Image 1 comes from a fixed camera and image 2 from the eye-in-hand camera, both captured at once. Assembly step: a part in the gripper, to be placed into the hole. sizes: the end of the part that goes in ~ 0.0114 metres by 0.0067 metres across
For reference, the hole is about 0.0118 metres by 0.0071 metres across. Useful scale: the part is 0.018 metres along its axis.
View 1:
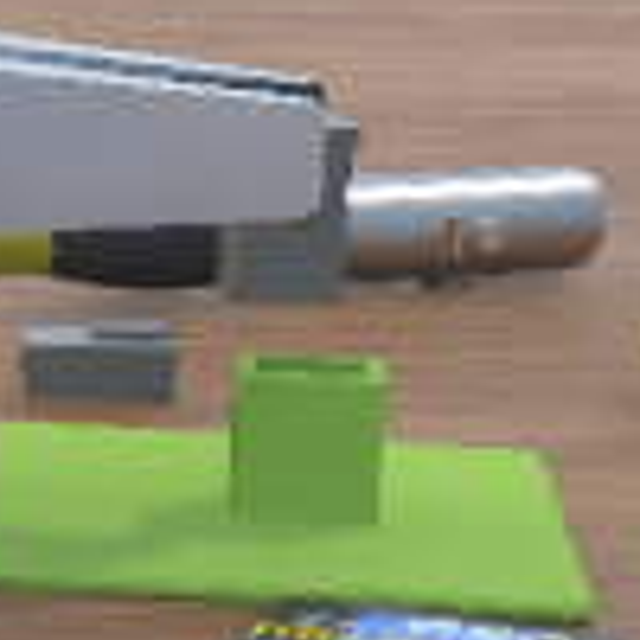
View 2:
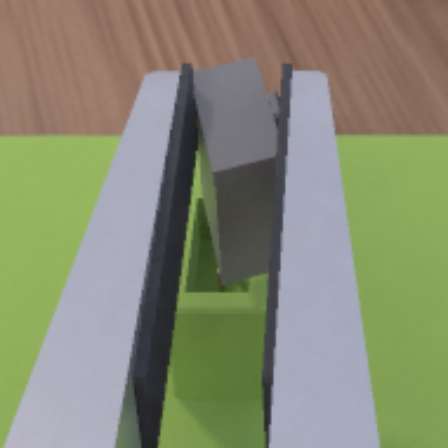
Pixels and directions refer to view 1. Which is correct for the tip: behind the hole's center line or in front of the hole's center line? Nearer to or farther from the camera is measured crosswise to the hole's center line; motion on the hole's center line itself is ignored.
in front
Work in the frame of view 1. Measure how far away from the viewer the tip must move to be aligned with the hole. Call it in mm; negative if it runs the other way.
3.1
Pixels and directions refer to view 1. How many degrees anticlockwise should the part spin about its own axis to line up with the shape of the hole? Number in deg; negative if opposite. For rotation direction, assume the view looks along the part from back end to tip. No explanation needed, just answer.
-17.0
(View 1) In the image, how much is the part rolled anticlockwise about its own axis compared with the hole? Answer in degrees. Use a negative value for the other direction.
17.0
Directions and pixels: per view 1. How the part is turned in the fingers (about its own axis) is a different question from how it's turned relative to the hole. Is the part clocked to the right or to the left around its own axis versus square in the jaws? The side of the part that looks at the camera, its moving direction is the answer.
right
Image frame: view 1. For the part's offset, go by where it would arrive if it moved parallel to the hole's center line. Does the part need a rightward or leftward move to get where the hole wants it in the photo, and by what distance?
Rightward, 4.0 mm
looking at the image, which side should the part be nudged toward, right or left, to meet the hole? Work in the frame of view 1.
right
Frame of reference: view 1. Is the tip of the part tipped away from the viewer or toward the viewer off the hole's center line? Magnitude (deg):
0.0°
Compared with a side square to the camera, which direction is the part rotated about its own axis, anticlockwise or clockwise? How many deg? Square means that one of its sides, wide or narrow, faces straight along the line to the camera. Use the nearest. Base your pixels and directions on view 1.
Unclear from this view: probably between 4.0° clockwise and 24.0° anticlockwise. I'd look again from closer, or from another side.
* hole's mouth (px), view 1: [311, 366]
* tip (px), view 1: [278, 298]
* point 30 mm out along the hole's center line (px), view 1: [333, 84]
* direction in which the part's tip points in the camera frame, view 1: [-0.03, 0.95, 0.32]
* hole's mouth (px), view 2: [221, 243]
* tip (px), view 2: [242, 231]
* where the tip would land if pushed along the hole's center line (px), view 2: [245, 277]
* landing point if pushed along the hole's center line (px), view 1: [273, 369]
